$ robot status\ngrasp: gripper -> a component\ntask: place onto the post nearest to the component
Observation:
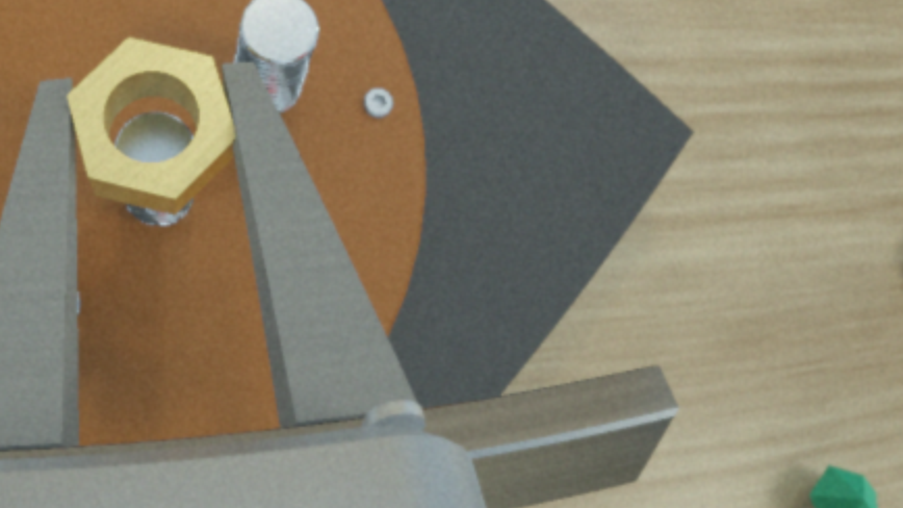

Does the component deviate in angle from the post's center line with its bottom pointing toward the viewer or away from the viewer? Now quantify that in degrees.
away, 0.4 degrees
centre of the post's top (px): [155, 149]
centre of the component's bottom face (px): [153, 139]
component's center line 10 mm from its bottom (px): [151, 116]
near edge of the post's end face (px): [158, 188]
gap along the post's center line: 5 mm
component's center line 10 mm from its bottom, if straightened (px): [151, 115]
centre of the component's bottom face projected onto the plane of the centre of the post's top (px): [154, 149]
